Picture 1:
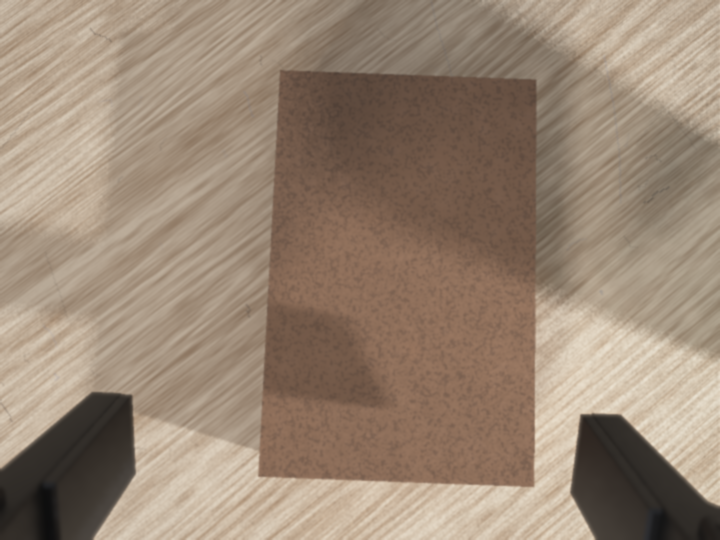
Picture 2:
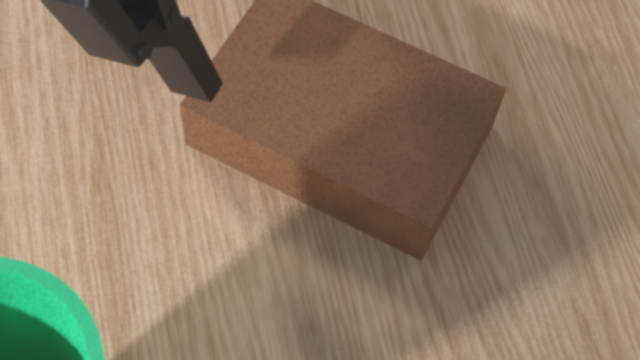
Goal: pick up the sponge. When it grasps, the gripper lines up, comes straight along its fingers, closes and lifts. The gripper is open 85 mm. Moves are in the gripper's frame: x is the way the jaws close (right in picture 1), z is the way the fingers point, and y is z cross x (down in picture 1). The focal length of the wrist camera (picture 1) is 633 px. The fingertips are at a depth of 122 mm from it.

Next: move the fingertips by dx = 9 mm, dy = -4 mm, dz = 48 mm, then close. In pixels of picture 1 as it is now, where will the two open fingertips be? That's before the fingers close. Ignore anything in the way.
(232, 334) and (553, 347)

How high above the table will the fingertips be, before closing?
10 mm

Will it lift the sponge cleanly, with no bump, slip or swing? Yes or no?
Yes
